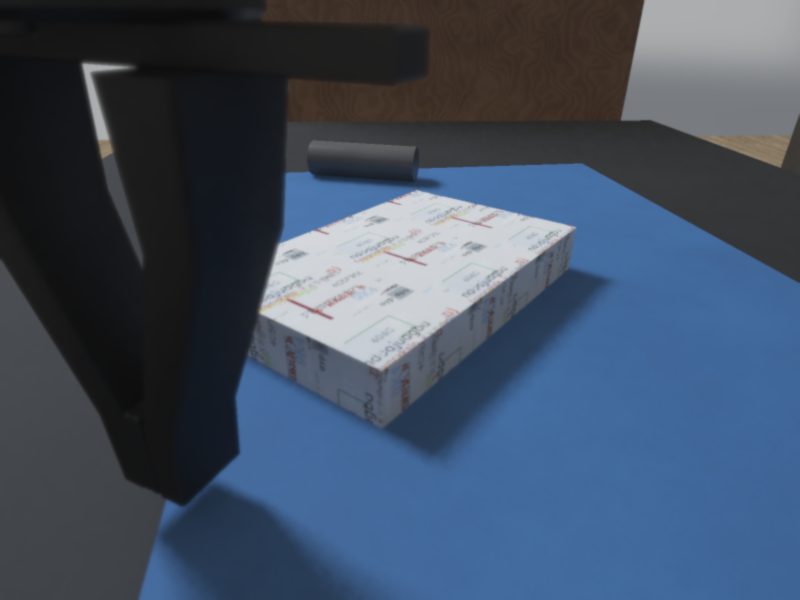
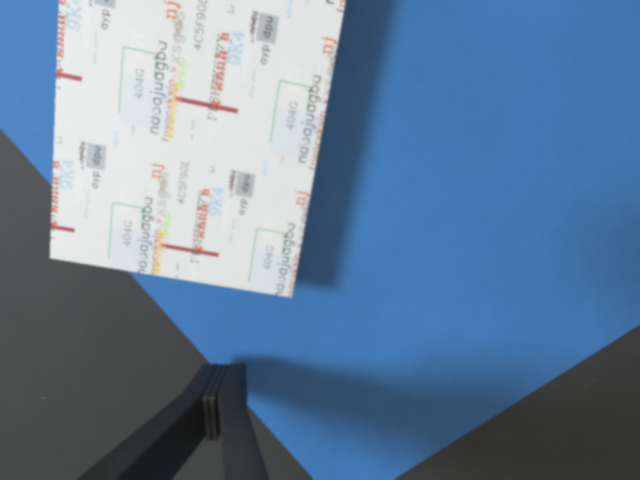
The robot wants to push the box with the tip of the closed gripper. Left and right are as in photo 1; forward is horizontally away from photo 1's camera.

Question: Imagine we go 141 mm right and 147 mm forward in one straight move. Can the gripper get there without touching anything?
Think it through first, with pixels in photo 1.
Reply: Path of the gripper's tip: (184, 464) to (586, 238)
Height above the table: 11 mm to 11 mm
After 37 mm, a finger hits the box at (356, 358).
Answer: No
